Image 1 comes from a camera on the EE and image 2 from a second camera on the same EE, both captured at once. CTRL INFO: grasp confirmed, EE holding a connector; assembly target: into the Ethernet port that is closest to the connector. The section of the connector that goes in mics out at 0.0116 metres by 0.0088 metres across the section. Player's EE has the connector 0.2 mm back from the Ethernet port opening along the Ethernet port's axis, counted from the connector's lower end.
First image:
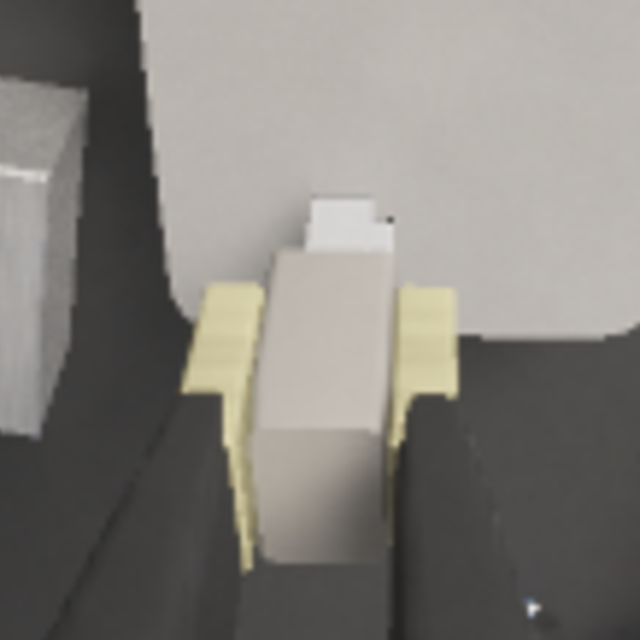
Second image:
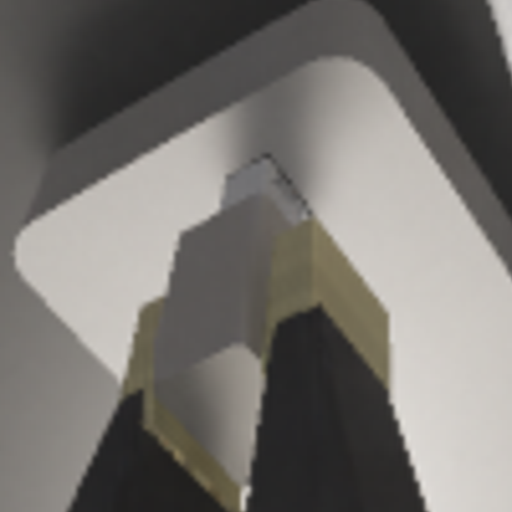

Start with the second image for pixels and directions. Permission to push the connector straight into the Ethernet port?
Yes. It's lined up and straight, so push it straight in.
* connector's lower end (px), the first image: (344, 238)
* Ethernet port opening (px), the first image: (344, 237)
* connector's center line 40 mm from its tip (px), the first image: (321, 483)
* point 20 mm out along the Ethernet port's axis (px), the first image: (332, 343)
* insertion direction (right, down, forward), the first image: [-0.03, -0.61, 0.79]
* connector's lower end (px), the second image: (271, 199)
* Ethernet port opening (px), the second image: (271, 198)
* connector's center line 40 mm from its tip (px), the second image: (244, 406)
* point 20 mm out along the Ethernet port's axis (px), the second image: (261, 291)
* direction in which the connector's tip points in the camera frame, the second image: [-0.02, -0.61, 0.80]
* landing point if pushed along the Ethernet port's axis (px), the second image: (271, 198)
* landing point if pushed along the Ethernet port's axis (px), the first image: (344, 237)
